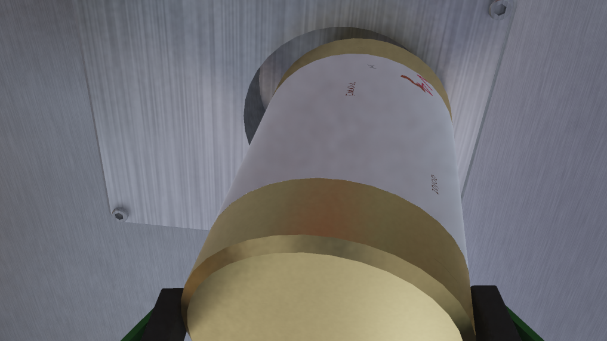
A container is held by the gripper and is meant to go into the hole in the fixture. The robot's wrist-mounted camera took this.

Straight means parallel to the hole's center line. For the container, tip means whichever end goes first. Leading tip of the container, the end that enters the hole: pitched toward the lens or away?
Toward the lens
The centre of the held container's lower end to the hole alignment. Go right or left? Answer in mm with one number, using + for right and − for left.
-6.3
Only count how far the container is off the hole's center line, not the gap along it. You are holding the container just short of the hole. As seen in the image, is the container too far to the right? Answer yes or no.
Yes
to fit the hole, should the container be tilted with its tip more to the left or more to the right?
left
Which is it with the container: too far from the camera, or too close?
Too close to the camera, 3.5 mm.
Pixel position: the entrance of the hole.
(340, 124)
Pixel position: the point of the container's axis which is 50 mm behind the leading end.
(341, 226)
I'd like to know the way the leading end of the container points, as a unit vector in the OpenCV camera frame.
[0.17, -0.60, 0.78]
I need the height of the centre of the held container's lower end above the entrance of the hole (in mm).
4.0 mm
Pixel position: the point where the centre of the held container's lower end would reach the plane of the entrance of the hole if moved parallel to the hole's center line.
(359, 114)
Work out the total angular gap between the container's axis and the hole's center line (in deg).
8°
